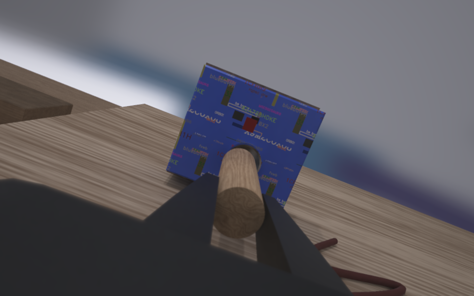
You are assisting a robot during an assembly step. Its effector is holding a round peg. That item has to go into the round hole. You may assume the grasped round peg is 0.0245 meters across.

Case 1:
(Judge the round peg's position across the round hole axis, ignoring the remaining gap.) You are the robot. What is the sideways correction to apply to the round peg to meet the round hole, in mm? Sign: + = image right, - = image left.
+3.9 mm
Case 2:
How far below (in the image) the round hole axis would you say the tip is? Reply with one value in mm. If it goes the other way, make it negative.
-1.6
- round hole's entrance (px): [243, 162]
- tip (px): [238, 164]
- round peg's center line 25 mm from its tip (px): [238, 173]
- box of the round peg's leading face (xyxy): [221, 148, 255, 180]
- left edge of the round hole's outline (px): [227, 162]
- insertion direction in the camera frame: [0.00, -0.19, 0.98]
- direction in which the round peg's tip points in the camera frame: [0.01, -0.18, 0.98]
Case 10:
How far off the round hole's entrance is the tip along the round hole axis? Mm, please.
Hard to tell from nearly end-on: roughly 5 to 31 mm. A side view would help.
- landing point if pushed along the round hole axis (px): [238, 160]
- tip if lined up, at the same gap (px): [243, 166]
